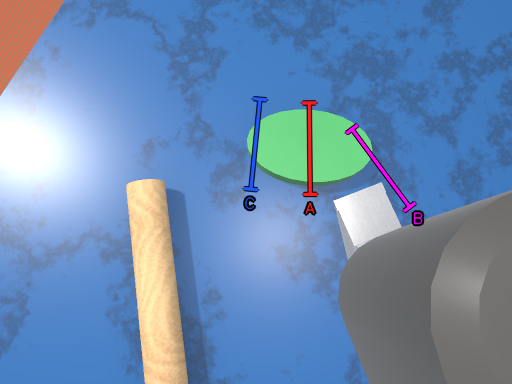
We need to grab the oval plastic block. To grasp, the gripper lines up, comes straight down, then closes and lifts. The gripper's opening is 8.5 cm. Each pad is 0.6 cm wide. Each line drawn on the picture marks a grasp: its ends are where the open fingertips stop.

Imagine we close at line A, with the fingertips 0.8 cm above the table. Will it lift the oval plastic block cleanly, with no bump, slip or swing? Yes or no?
Yes
